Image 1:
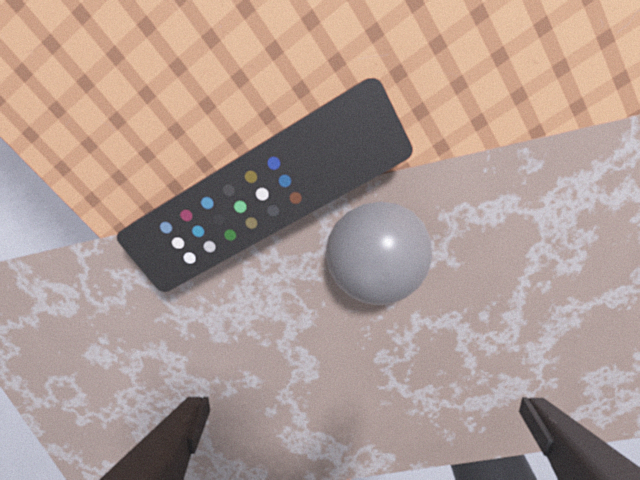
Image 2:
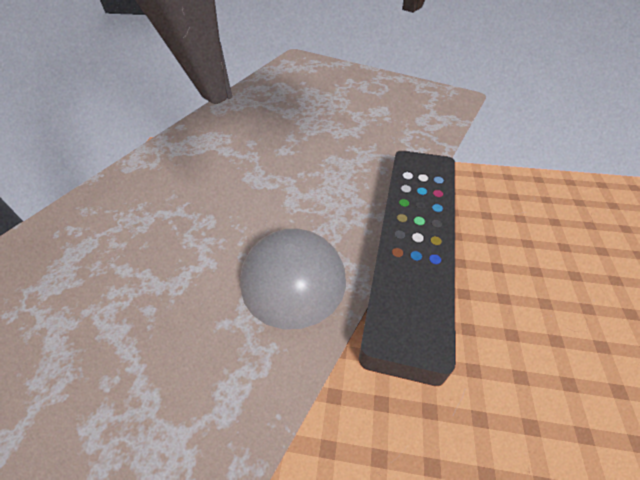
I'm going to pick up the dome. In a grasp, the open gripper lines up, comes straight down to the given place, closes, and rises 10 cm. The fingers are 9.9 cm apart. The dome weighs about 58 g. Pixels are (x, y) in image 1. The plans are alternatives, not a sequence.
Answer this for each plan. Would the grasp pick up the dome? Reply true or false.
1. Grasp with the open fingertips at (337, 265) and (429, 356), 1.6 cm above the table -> false
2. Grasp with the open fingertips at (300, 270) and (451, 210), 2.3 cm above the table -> false
